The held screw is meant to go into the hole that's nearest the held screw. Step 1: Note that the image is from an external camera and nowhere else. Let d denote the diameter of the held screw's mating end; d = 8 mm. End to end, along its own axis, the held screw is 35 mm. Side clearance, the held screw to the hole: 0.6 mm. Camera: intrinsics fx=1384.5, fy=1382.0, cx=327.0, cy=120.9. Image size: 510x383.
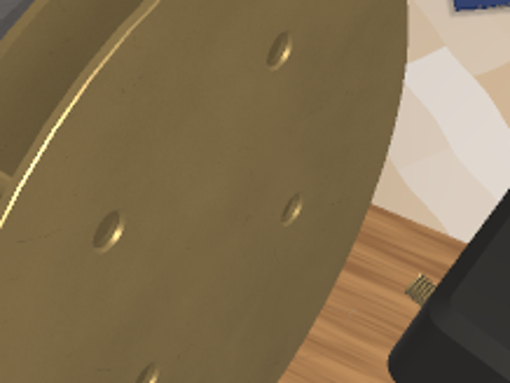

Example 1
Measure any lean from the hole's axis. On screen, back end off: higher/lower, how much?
Lower, 15°
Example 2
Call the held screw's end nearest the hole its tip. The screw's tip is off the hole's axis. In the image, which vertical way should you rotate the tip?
Down
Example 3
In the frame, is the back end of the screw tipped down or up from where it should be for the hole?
down
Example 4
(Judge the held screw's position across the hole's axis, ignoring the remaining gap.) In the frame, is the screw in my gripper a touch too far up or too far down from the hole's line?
down
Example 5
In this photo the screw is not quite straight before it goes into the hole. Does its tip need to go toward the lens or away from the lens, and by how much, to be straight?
Away from the lens, 9°
